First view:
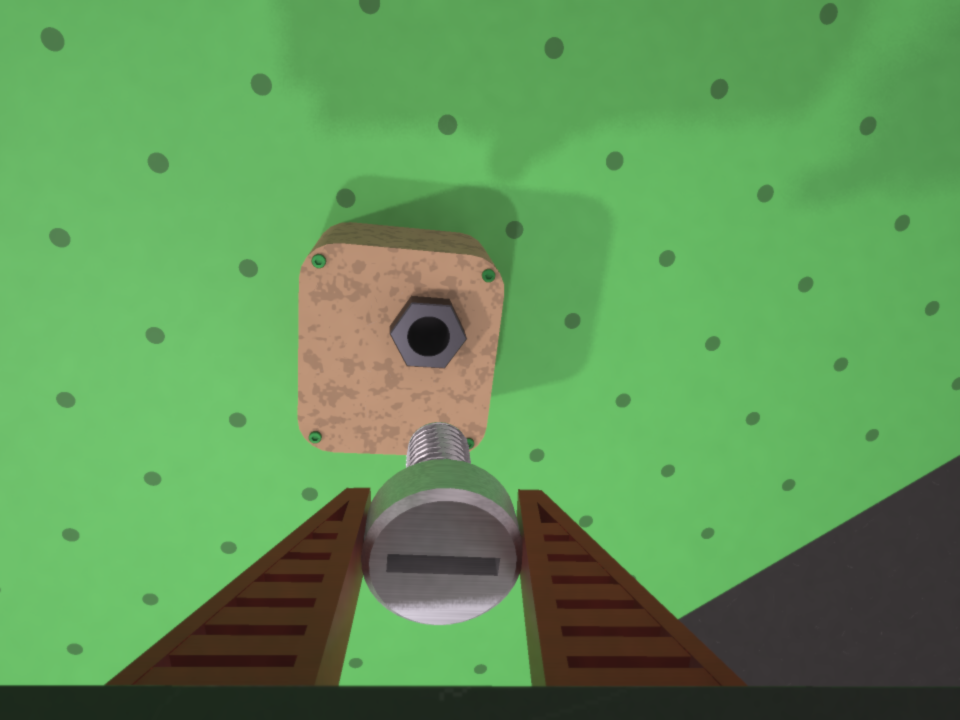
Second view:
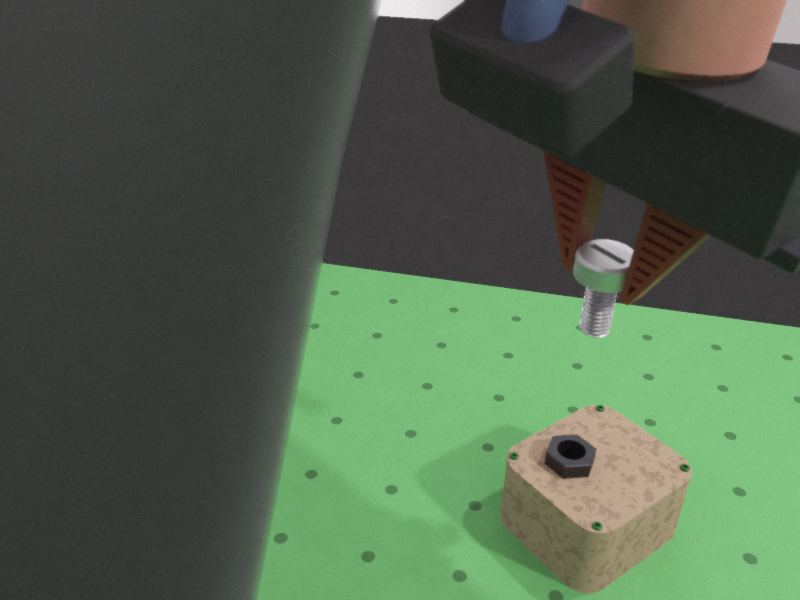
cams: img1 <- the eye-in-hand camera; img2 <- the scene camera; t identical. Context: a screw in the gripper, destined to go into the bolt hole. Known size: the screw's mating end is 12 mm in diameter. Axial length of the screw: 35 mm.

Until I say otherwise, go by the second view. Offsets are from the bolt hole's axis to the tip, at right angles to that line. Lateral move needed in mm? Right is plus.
-0.7 mm

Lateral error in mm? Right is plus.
0.7 mm

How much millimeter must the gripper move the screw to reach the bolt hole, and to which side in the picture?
0.7 mm to the left

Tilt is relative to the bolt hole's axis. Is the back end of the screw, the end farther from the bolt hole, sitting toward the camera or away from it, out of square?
Toward the camera

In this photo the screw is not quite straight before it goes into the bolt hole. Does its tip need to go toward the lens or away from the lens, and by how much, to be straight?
Toward the lens, 3°

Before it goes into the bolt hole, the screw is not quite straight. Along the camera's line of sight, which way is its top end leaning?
Toward the camera
